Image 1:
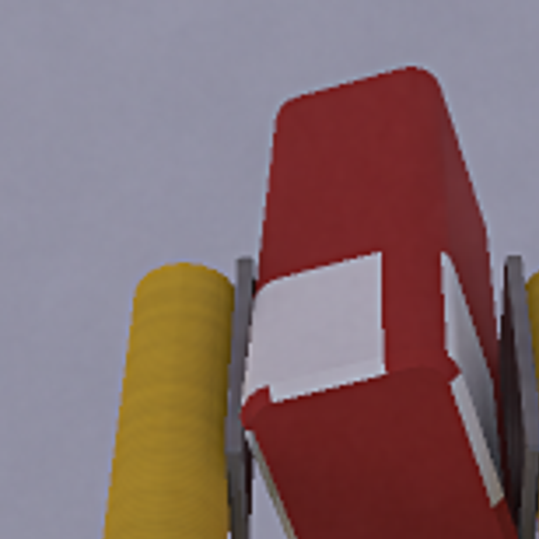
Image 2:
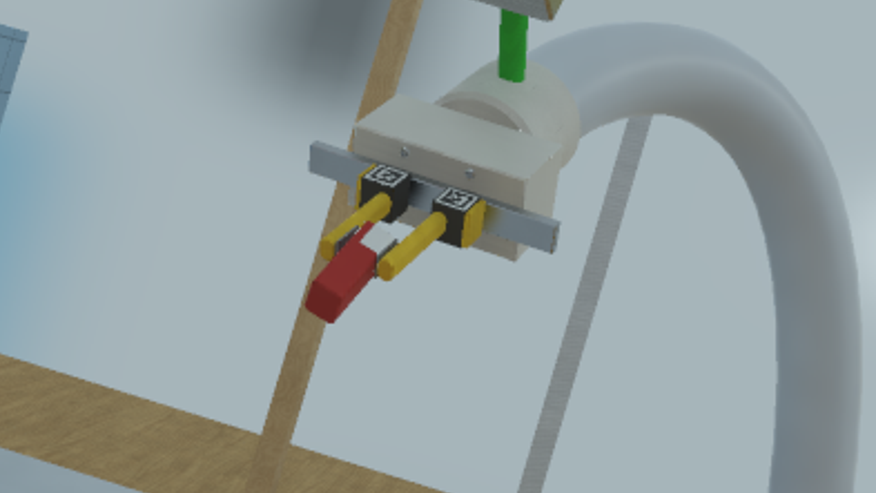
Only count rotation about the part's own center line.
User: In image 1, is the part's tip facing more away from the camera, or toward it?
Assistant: Away
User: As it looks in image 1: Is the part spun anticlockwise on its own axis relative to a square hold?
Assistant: Yes
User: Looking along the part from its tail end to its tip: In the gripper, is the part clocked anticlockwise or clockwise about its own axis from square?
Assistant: Anticlockwise
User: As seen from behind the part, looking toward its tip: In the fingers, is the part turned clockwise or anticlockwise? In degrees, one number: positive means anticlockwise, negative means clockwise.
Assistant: 17
